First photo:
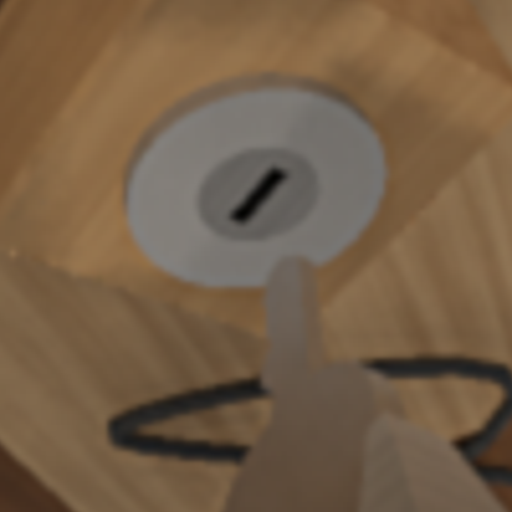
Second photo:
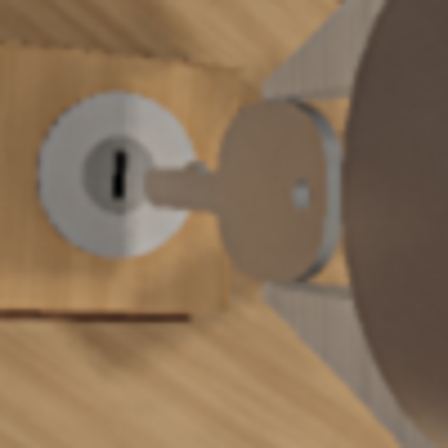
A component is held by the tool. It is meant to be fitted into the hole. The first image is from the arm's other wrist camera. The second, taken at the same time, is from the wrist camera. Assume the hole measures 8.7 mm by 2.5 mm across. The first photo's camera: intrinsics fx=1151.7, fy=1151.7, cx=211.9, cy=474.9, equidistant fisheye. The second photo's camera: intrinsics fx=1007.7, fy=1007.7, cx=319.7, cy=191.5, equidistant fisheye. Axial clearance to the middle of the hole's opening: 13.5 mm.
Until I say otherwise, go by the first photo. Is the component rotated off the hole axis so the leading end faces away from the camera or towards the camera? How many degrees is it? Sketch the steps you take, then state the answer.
If it were straight, the component would be seen about 47° from end-on
It's seen about 36° from end-on
Its back end leans 47 - 36 = 11° towards the camera, so its leading end points away from the camera
=> away, 11°
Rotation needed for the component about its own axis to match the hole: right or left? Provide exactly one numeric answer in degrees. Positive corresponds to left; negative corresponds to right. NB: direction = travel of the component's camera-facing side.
-4
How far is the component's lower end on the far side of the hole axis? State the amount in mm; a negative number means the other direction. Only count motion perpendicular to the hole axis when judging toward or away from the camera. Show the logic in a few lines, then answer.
The first photo: leading end at (282, 269), hole at (258, 195)
The second photo: leading end at (147, 181), hole at (119, 175)
Let g be the gap along the axis, d the offset away from the first photo's camera, and s the offset to the right in the first photo
s ≈ 0.2 mm
In the first photo it looks 8.1 mm out along the axis: 0.69 g + 0.73 d = 8.1
In the second photo it looks 4.6 mm out along the axis: 0.27 g - 0.64 d - 0.72 s = 4.6
Solving: g = 13.5 mm, d = -1.7 mm
=> -1.7
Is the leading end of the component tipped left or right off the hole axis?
right
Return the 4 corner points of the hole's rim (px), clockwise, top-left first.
(272, 165), (289, 173), (245, 224), (227, 218)
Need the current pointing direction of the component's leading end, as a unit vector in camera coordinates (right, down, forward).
[0.00, -0.72, 0.69]
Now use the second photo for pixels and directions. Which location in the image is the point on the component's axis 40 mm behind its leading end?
(298, 193)
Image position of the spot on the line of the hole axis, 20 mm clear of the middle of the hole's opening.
(153, 172)
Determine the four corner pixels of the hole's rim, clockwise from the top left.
(114, 150), (127, 151), (124, 199), (111, 198)
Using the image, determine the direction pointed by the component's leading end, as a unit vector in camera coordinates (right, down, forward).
[-0.65, -0.05, 0.76]
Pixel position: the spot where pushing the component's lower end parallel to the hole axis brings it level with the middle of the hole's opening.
(125, 182)
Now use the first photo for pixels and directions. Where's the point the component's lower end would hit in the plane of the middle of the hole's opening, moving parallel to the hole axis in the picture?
(256, 185)
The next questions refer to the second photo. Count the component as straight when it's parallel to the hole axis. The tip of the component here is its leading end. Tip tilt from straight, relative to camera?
13° toward the camera.
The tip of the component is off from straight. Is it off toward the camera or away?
toward
